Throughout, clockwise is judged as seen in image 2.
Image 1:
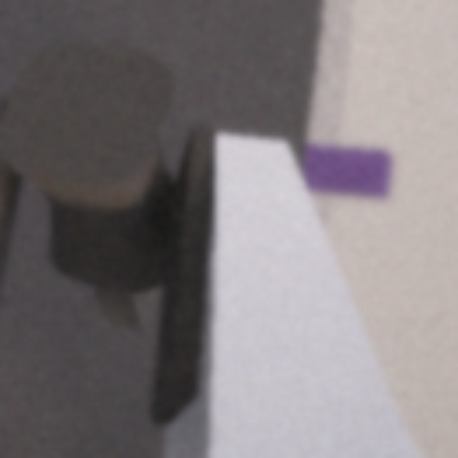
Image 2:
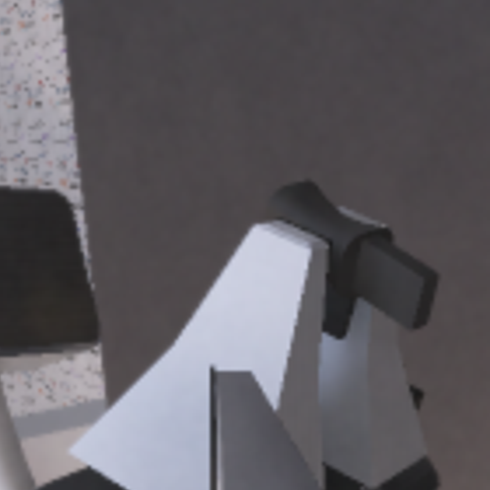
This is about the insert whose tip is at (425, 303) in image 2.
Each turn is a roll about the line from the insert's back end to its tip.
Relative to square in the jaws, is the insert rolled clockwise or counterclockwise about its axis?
counterclockwise

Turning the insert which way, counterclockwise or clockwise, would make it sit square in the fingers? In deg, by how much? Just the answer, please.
clockwise, 11°
